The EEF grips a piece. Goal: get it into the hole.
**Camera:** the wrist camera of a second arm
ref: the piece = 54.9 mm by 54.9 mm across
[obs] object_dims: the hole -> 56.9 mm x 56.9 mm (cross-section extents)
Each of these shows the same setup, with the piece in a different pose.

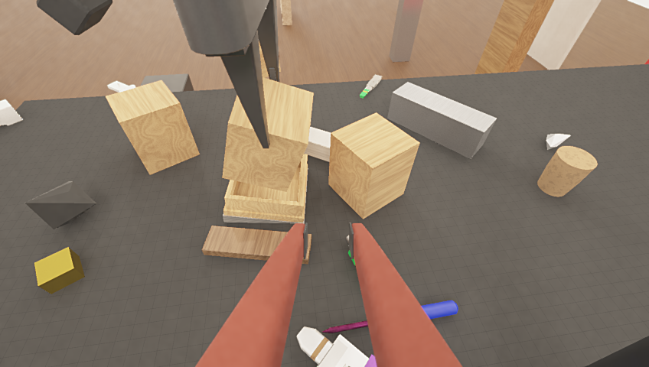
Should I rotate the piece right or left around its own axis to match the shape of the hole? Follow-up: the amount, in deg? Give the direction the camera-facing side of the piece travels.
0°
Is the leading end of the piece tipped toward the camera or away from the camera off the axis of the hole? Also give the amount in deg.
10° away
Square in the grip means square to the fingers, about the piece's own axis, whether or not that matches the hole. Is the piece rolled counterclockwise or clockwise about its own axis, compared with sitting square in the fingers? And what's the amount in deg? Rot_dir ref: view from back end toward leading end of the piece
1° counterclockwise
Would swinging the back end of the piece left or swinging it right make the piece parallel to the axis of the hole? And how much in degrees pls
9° left
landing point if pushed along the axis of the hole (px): [260, 173]
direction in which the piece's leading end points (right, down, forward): [-0.33, 0.52, 0.79]

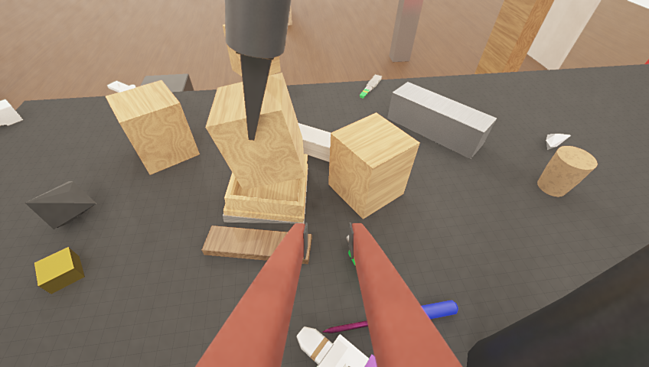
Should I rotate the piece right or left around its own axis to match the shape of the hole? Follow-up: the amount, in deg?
6° left
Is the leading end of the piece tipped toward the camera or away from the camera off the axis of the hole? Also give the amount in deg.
2° toward
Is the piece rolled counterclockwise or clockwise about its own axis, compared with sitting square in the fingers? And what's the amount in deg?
1° counterclockwise
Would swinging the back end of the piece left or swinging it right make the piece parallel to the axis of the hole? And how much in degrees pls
20° right
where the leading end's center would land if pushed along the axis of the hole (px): [274, 174]
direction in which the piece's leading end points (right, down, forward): [0.19, 0.66, 0.72]

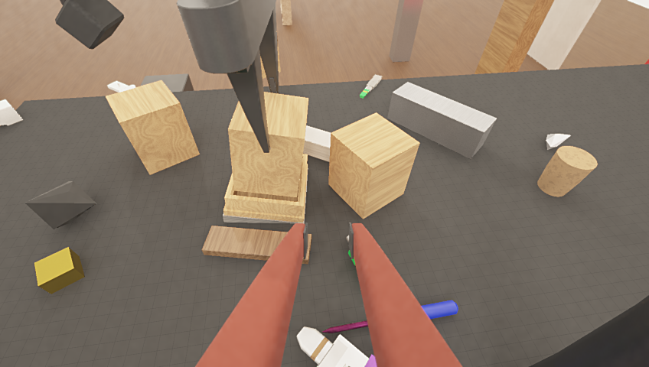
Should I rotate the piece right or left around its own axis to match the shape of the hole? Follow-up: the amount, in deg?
0°
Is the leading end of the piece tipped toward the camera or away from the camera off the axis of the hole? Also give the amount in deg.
0°
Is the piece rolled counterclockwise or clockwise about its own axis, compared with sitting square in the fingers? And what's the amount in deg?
0°
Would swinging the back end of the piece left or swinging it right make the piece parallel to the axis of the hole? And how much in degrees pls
0°
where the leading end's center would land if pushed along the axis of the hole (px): [269, 174]
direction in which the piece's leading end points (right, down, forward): [-0.15, 0.67, 0.73]

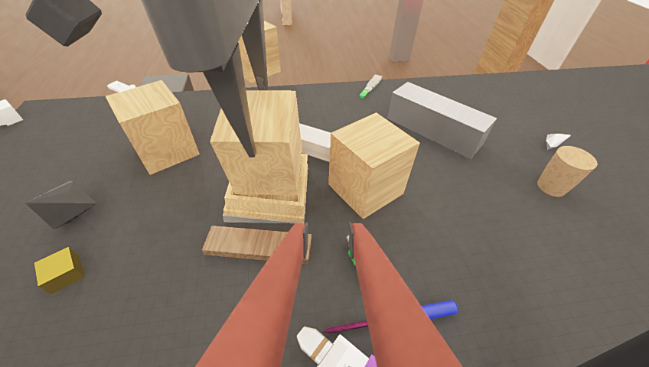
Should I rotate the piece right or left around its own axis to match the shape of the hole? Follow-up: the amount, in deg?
0°
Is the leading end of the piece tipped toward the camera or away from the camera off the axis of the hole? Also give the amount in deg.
7° away
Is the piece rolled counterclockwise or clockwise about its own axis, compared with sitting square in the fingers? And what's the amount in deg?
1° clockwise
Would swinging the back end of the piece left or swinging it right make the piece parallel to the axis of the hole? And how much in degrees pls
10° right
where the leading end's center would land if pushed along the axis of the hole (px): [270, 176]
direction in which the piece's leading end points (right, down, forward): [0.02, 0.57, 0.82]

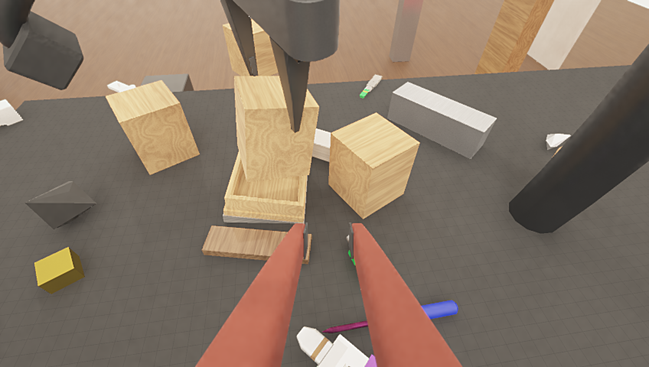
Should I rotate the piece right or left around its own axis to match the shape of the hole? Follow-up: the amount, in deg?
20° left
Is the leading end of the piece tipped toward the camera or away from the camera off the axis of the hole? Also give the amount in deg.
6° toward
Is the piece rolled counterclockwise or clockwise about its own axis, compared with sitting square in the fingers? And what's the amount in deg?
16° clockwise
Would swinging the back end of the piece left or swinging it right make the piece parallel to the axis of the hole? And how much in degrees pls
0°
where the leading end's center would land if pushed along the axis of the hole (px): [271, 170]
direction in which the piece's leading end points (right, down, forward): [-0.15, 0.74, 0.65]

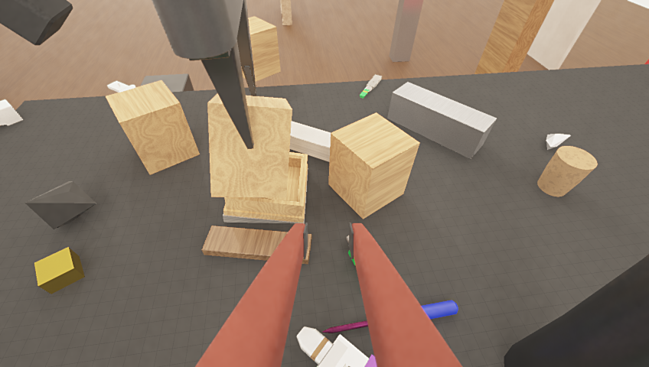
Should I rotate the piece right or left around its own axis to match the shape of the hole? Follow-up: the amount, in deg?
9° left
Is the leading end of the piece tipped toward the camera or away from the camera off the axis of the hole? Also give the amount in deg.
25° toward
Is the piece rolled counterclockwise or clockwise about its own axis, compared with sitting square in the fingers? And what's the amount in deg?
1° counterclockwise
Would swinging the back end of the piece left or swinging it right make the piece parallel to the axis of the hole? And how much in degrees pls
1° left
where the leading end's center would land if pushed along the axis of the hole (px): [251, 197]
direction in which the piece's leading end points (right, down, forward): [-0.11, 0.92, 0.37]

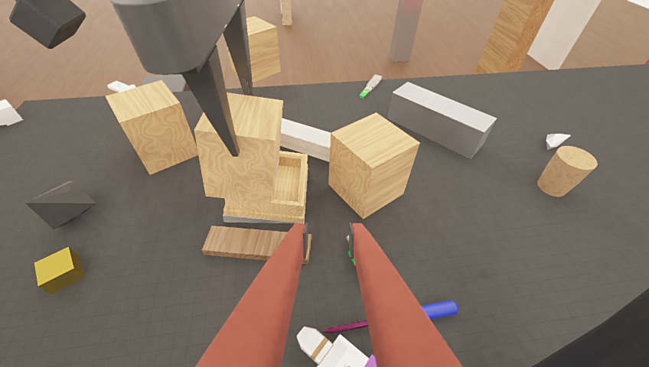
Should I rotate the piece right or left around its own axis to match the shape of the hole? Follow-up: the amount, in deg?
0°
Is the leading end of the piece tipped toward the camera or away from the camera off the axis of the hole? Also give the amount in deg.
2° toward
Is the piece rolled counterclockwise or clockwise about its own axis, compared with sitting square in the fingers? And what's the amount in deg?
0°
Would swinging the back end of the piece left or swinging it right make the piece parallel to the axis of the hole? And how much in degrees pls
1° left
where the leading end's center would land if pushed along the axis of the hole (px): [245, 179]
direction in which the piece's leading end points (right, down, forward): [-0.16, 0.70, 0.70]

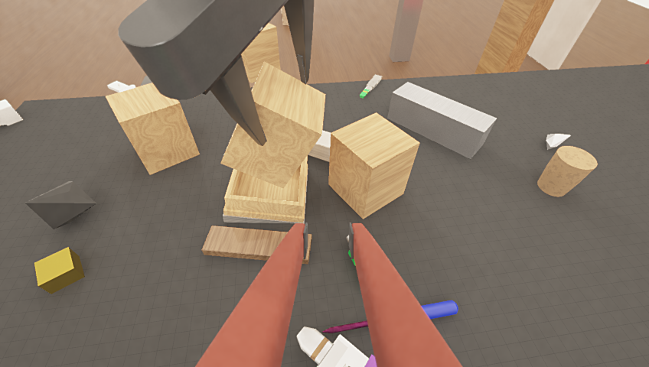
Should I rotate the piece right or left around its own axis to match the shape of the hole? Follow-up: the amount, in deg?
2° right
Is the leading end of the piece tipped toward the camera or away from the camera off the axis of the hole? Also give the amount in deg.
3° away
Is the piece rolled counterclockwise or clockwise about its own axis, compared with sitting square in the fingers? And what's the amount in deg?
14° counterclockwise
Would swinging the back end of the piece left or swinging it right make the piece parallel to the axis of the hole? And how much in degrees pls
21° left
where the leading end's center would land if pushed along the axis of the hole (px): [259, 173]
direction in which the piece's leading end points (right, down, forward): [-0.50, 0.58, 0.65]
